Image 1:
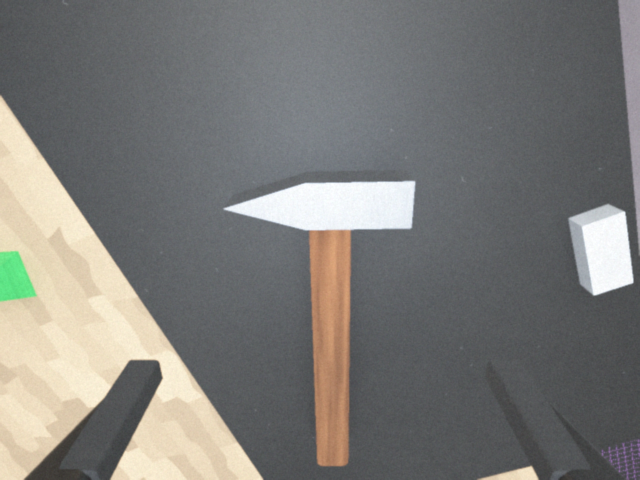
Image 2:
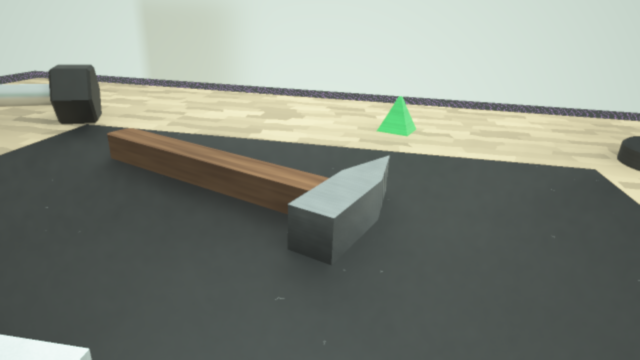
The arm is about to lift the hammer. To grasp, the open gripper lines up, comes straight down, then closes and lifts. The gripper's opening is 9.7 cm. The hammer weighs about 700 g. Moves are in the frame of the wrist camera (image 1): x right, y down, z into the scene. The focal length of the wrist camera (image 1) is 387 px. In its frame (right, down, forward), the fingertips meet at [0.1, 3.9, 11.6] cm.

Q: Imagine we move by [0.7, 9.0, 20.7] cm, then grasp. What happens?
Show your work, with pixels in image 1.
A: Open fingertips: [271, 394] and [388, 394]
Their height above the table: 0.7 cm
Way in: clear.
The fingers overlap it by 1.5 cm from their tips.
Width at the pads: 2.6 cm
Once gripped, the pads press on it head-on.
Weight: about 700 g
Center of mass: [335, 220], 15.8 cm horizontally from the middle of where it's gripped
That's more twist than the pads can resist.
Answer: It swings in the fingers, since they grip too far from its center of mass.

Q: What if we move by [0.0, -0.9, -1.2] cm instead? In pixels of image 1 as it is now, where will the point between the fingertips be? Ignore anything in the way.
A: [323, 349]

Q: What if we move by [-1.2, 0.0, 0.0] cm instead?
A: [282, 369]

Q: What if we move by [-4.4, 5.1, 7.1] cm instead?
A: [230, 425]

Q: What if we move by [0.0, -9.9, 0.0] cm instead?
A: [323, 40]
